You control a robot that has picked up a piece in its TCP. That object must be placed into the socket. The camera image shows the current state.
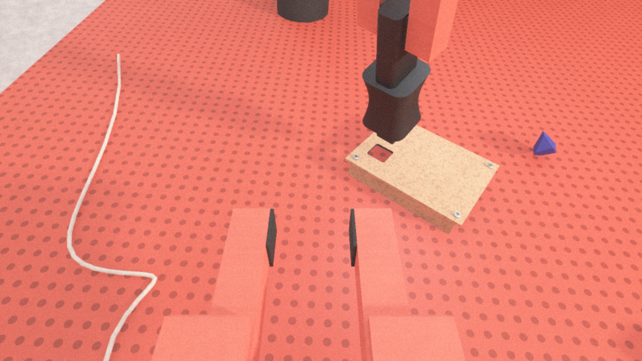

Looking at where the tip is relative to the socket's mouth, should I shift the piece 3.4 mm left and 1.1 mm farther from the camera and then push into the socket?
Not yet. Swing the piece's rear end 5.6° right and 12.9° farther from the camera, pivoting on its tip. Roll it 2.8° counterclockwise, as seen from its rear end. Then make that move, and guide it straight in.

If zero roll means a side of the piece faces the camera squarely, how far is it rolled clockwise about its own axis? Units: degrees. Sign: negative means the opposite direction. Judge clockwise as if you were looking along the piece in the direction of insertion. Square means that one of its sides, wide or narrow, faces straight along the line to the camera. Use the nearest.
30.9

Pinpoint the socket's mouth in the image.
(380, 152)

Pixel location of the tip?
(390, 134)

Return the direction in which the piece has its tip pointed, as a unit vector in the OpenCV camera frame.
[0.11, 0.51, 0.85]

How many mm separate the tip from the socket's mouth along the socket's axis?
19.8 mm

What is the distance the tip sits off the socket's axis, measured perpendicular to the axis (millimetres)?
3.6 mm
